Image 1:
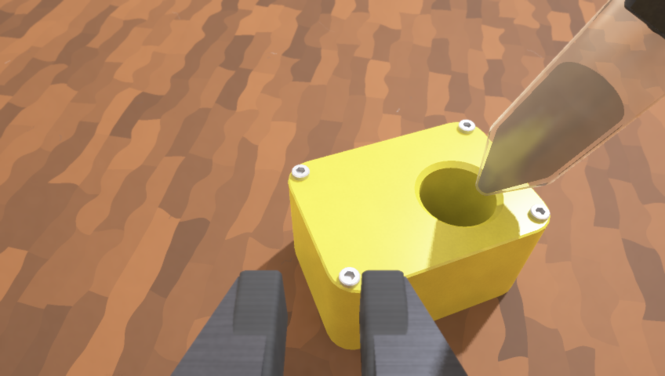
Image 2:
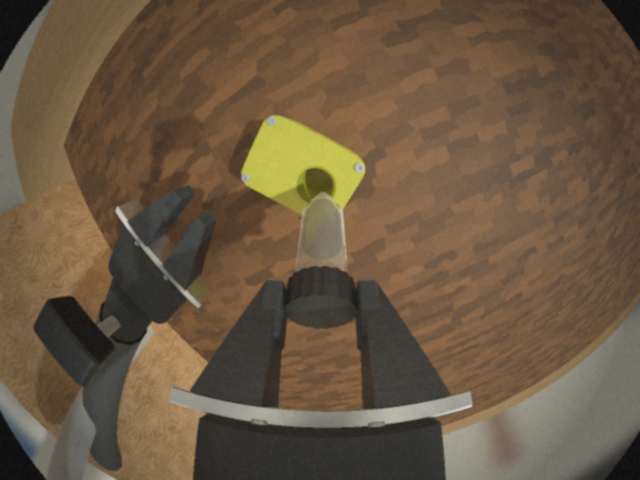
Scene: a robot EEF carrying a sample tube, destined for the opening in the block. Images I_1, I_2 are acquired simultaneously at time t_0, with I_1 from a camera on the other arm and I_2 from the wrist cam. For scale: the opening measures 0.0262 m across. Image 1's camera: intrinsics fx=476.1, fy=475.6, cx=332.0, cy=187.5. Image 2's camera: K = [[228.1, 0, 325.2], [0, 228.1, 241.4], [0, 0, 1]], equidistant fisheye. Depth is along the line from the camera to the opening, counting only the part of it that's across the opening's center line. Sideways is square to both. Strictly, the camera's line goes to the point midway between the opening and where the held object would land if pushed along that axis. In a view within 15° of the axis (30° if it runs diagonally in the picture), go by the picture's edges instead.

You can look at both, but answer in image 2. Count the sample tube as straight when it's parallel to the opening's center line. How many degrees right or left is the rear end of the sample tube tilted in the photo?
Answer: 4° right.
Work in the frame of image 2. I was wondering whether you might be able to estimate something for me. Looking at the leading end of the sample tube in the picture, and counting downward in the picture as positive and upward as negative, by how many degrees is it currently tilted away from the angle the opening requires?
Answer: -19°
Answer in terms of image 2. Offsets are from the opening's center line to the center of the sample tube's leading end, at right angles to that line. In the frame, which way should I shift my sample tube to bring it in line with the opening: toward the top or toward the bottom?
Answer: top
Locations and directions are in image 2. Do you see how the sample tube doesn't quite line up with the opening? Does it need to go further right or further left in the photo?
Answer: It needs to go further left.
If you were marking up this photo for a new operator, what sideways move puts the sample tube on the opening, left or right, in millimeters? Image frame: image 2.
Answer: Left, 6.0 mm
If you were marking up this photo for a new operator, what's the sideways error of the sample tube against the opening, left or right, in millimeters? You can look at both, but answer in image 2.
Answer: Right, 6.0 mm
